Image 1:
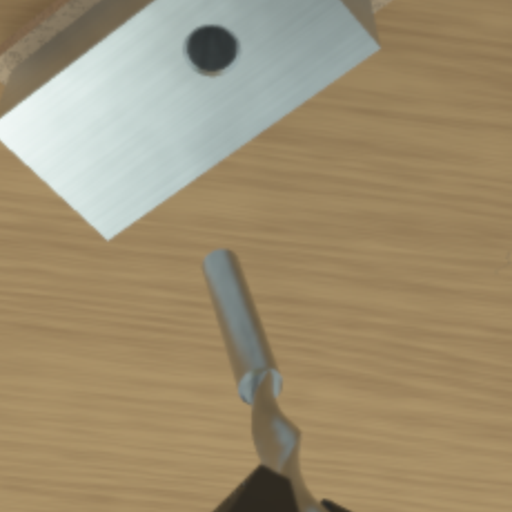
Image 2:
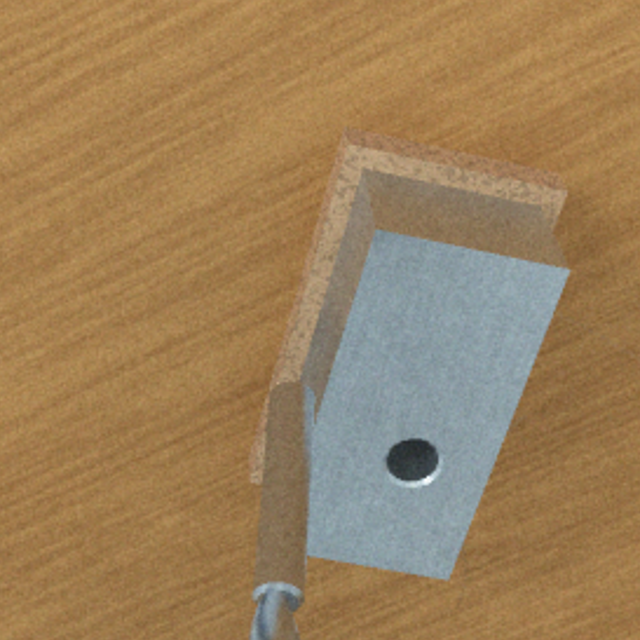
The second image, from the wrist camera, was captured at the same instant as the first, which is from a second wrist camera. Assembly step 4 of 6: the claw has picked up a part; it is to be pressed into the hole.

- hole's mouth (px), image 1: [211, 50]
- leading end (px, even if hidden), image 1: [220, 264]
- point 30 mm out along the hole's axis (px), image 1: [202, 169]
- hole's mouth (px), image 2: [413, 463]
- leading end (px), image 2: [292, 394]
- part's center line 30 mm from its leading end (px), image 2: [277, 613]
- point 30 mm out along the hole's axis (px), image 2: [444, 625]
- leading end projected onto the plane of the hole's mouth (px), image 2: [288, 335]
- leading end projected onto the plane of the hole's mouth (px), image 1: [222, 209]
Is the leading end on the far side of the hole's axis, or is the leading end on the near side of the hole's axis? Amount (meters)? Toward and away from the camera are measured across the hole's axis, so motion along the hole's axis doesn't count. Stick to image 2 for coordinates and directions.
near side, 0.0222 m
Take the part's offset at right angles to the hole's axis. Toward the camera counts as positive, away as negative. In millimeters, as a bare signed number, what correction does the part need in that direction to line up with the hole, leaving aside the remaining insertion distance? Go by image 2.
-22.2
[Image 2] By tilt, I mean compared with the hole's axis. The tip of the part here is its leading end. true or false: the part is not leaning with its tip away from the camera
true
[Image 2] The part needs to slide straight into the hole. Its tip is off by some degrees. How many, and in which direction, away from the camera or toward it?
11 degrees, toward the camera.
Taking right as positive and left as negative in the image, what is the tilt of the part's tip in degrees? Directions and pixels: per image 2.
7°
